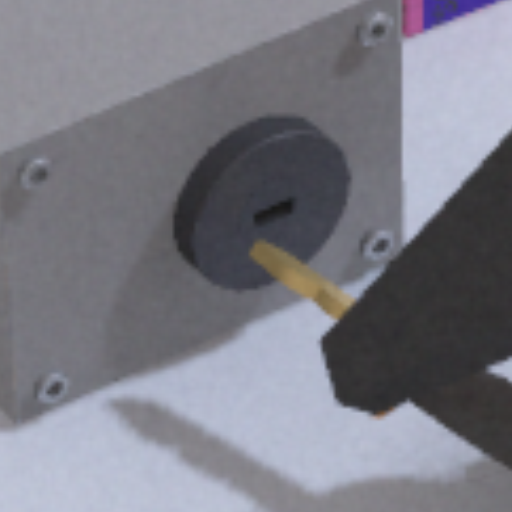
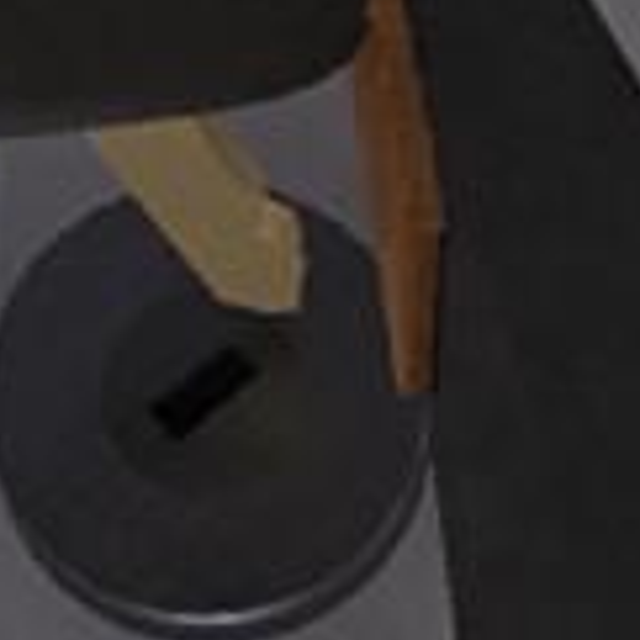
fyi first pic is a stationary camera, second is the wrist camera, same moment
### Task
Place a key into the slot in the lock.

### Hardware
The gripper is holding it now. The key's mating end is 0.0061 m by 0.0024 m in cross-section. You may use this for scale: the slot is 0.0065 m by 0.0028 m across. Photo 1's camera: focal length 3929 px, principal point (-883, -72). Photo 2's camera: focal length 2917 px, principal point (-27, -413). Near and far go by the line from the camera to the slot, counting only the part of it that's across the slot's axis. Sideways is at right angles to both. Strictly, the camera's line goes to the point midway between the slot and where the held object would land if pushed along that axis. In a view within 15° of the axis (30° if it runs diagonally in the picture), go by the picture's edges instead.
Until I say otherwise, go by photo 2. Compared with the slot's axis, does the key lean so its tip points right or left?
right

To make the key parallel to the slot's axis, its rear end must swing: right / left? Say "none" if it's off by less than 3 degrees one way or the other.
right

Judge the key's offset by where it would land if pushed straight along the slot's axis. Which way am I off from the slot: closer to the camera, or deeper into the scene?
Deeper into the scene.

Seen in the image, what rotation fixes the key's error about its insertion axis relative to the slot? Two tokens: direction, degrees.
anticlockwise 37

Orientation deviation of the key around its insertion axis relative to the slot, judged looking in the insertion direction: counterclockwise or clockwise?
clockwise
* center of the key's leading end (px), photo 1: (256, 248)
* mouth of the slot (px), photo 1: (273, 212)
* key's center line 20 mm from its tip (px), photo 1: (364, 323)
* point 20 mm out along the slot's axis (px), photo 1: (363, 285)
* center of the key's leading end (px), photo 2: (283, 290)
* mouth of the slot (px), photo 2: (202, 391)
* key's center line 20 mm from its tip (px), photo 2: (192, 170)
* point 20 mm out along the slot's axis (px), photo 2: (173, 268)
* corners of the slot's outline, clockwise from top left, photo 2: (144, 408), (229, 338), (260, 374), (175, 444)
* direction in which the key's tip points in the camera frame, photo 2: [0.32, 0.51, 0.80]
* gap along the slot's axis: 5.1 mm
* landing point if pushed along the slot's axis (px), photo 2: (288, 320)
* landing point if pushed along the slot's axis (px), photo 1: (234, 230)
